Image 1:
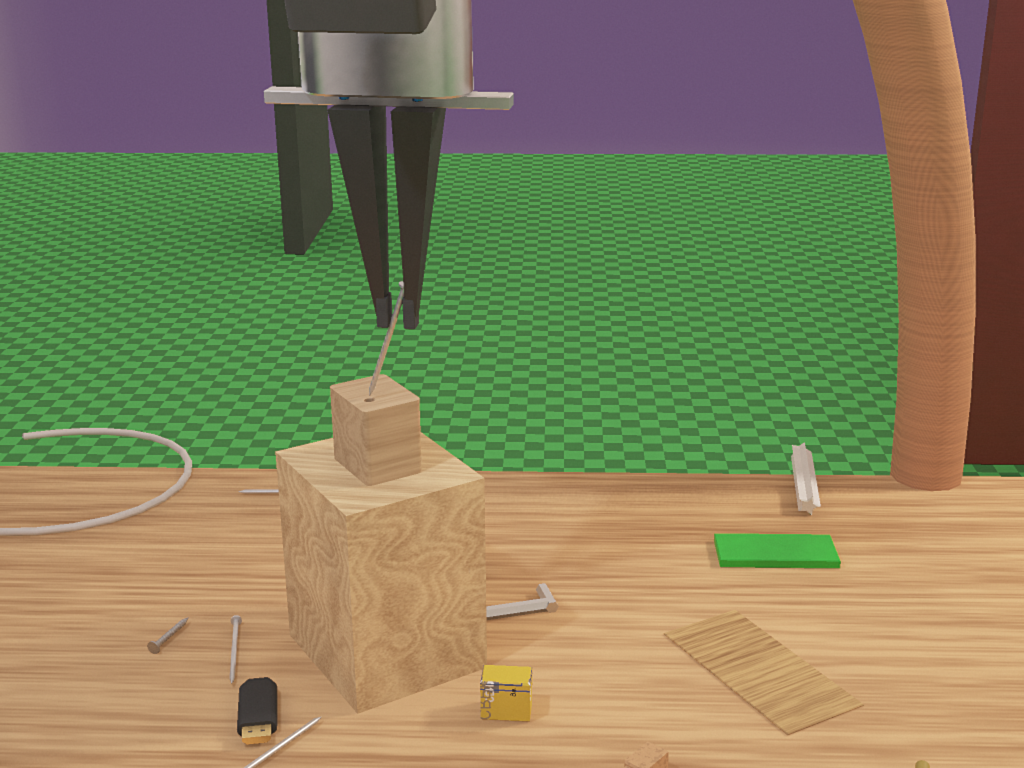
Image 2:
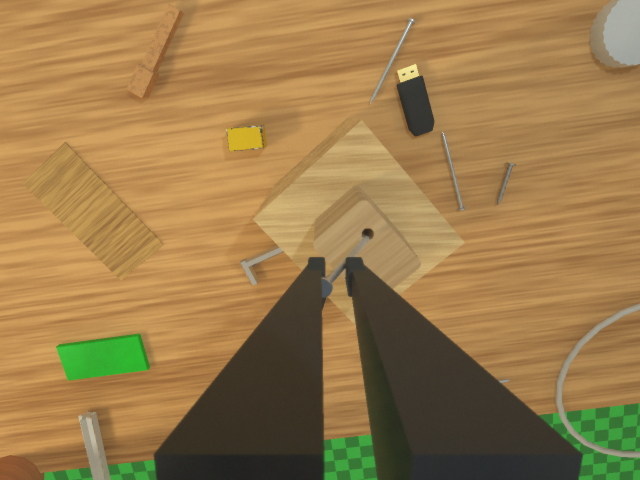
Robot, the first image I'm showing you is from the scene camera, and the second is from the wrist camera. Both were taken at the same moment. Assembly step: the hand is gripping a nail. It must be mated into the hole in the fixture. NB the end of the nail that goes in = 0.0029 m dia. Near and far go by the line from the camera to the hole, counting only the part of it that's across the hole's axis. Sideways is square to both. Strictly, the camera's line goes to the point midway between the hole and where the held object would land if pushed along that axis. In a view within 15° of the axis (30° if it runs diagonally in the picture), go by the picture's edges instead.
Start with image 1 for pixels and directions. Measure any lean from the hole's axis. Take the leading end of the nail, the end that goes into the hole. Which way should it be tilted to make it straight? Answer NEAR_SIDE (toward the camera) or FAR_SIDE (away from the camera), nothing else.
NEAR_SIDE
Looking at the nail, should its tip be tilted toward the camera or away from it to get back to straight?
toward
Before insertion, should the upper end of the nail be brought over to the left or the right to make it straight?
left
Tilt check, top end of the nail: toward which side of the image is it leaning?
Right
